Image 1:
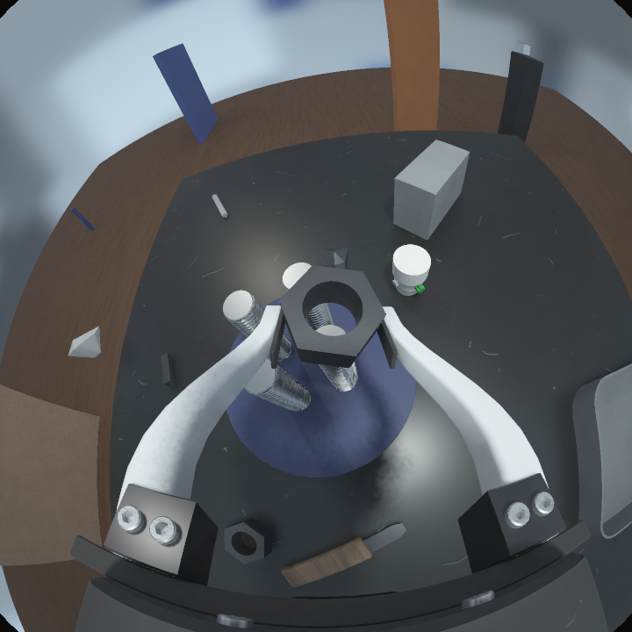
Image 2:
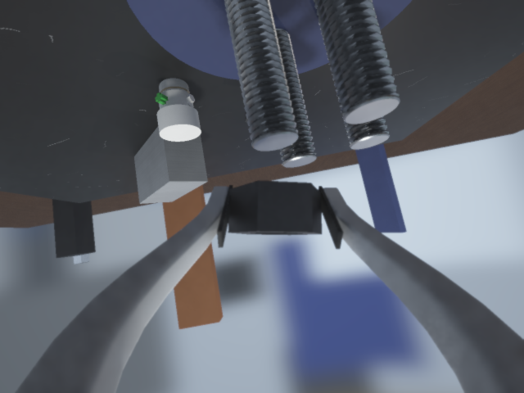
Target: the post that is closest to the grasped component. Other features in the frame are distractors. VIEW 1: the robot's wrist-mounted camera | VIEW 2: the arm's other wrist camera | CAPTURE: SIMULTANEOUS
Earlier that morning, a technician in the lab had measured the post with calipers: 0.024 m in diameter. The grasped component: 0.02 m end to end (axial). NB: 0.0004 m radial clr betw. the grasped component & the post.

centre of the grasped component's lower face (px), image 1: (330, 326)
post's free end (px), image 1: (328, 342)
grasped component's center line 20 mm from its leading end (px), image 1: (332, 307)
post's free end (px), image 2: (275, 143)
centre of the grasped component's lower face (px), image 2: (276, 190)
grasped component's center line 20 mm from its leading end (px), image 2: (276, 232)
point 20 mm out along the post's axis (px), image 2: (283, 182)
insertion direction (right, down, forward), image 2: [-0.18, -0.97, 0.14]
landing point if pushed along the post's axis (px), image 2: (267, 144)
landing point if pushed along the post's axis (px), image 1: (336, 342)

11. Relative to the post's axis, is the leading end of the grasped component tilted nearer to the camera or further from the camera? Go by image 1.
further

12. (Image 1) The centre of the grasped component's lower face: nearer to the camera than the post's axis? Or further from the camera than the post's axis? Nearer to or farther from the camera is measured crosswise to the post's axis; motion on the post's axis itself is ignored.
nearer

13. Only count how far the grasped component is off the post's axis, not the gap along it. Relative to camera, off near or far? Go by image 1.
Near

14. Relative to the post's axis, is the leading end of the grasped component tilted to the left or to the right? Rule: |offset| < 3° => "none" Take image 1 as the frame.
left

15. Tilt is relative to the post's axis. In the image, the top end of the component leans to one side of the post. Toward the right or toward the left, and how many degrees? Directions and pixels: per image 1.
Toward the right, 10.0°

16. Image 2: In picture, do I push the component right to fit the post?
Yes

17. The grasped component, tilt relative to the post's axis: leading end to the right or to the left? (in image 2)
right
